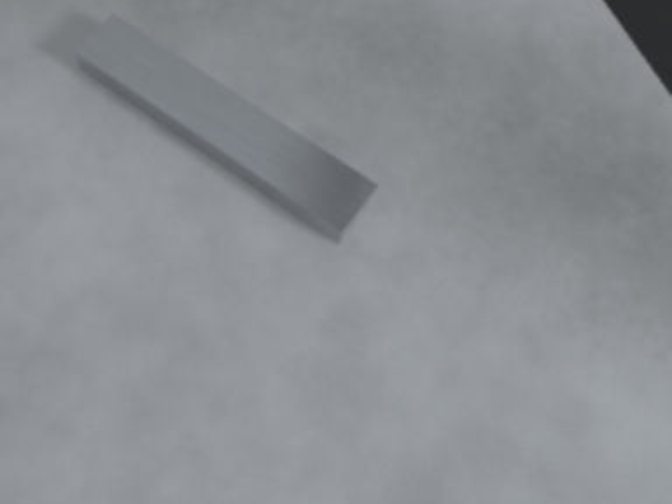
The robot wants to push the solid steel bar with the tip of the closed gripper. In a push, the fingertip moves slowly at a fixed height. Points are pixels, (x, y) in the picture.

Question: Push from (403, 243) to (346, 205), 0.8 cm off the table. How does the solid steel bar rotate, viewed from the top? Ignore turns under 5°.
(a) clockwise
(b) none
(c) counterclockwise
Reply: b
